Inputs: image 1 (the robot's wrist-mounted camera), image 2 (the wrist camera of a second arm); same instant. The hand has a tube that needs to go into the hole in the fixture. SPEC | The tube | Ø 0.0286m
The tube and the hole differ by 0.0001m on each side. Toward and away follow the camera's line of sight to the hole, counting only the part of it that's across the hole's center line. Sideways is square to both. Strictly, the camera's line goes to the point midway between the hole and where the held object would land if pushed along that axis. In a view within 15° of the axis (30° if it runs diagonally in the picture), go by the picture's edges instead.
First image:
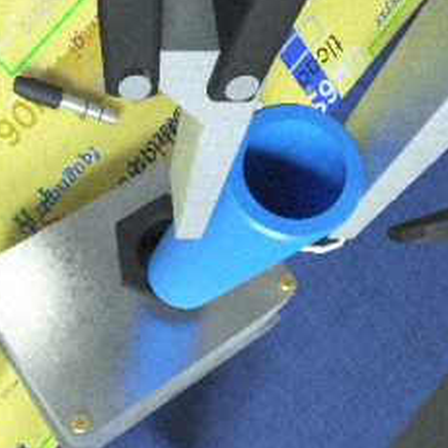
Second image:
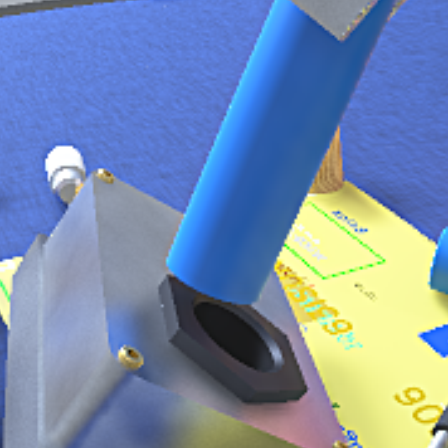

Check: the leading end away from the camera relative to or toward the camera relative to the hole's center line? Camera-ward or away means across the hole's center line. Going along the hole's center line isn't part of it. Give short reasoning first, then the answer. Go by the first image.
The first image: leading end at (185, 271), hole at (174, 247)
The second image: leading end at (213, 278), hole at (238, 332)
Let g be the gap along the axis, d the offset away from the first image's camera, and s the offset to the right in the first image
s ≈ 7.4 mm
In the first image it looks -7.5 mm out along the axis: 0.51 g + 0.86 d - 0.03 s = -7.5
In the second image it looks 7.3 mm out along the axis: 0.92 g - 0.17 d - 0.35 s = 7.3
Solving: g = 8.3 mm, d = -13.4 mm
Answer: Toward
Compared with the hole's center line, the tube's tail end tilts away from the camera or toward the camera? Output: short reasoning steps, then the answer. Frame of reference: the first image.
Leading end at (185, 271)
50 mm back along its center line: (223, 235)
If it were straight, that would be at (218, 196)
The difference has a component of 31.9 px toward the camera
At about 2.93 px/mm, that's 31.9 / 2.93 = 10.9 mm
Its tail end leans asin(10.9 / 50) = 13° that way, so its leading end points away from the camera
Answer: Toward
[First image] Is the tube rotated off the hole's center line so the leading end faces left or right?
Left
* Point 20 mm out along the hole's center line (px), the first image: (183, 221)
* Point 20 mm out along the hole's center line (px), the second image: (280, 281)
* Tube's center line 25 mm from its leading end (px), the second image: (247, 199)
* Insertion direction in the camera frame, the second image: [-0.57, 0.68, 0.46]
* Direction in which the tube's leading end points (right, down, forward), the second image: [-0.37, 0.81, 0.46]
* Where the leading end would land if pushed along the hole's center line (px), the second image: (196, 299)
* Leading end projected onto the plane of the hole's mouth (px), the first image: (180, 280)
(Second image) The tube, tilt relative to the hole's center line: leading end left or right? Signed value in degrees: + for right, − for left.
14
